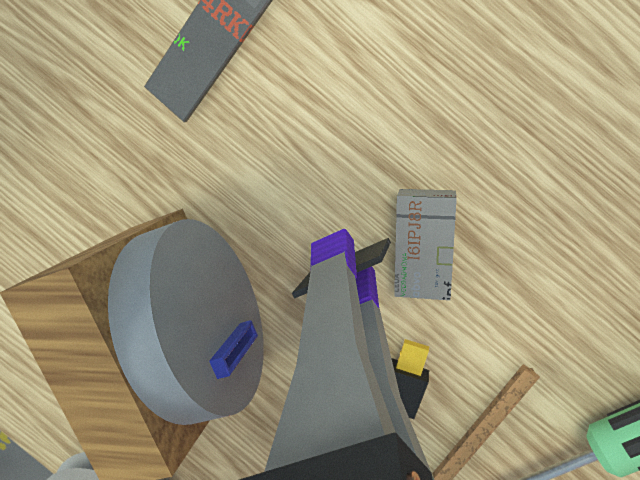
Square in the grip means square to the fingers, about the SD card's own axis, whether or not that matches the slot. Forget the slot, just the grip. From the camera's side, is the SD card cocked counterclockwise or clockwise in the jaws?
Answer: clockwise

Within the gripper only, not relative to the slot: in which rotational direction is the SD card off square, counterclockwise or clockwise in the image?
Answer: Clockwise

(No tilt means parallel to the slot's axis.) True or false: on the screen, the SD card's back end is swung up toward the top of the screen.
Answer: True

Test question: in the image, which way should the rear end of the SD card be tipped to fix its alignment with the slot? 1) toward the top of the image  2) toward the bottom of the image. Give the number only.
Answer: 2

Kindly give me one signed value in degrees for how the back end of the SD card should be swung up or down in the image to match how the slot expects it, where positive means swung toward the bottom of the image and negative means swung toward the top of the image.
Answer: +6°

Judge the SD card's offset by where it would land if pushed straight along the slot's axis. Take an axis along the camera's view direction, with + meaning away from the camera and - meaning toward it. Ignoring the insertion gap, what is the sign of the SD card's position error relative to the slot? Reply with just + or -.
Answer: +

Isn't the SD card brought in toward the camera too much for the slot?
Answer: No

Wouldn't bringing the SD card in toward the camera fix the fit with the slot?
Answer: Yes

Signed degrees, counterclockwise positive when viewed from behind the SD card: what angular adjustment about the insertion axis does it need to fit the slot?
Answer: +3

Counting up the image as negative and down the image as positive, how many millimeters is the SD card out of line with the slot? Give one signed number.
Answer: -14.9 mm

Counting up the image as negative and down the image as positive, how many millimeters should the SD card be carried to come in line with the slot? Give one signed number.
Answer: +14.9 mm

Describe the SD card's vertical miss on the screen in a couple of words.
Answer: Too far up

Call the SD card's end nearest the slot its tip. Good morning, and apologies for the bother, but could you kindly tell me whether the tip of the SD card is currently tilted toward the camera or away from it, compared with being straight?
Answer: Away

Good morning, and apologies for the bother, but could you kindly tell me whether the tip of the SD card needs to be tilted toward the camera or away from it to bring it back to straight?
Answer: Toward
